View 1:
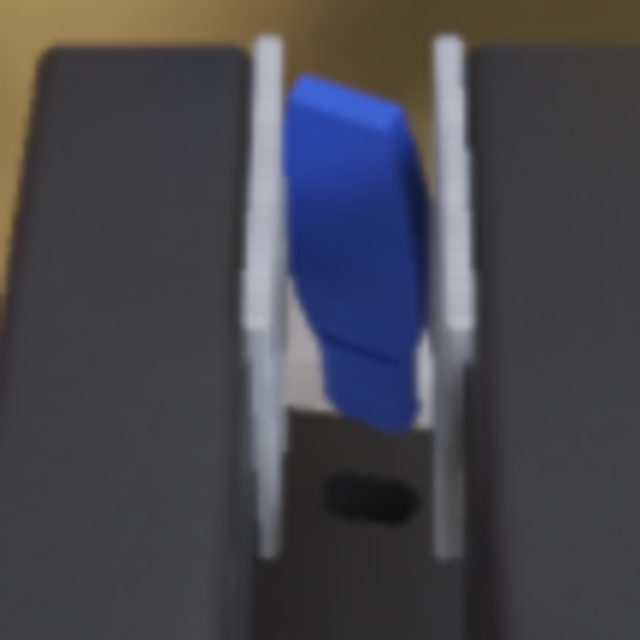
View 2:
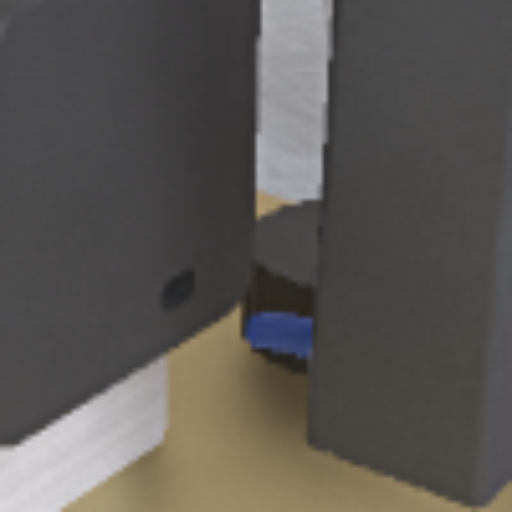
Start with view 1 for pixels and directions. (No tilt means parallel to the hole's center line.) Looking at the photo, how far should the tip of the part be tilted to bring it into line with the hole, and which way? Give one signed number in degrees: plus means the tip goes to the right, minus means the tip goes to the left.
-2°

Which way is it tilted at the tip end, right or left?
right

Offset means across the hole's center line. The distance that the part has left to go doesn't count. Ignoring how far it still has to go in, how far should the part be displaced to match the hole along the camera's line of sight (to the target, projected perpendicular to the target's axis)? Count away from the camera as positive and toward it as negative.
-2.0 mm

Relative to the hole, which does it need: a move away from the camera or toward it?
toward

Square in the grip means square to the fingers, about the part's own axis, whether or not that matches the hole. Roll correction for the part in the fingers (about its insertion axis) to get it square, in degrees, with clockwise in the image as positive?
-25°

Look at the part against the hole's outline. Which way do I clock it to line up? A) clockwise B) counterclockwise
B

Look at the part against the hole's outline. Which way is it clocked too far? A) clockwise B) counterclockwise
A
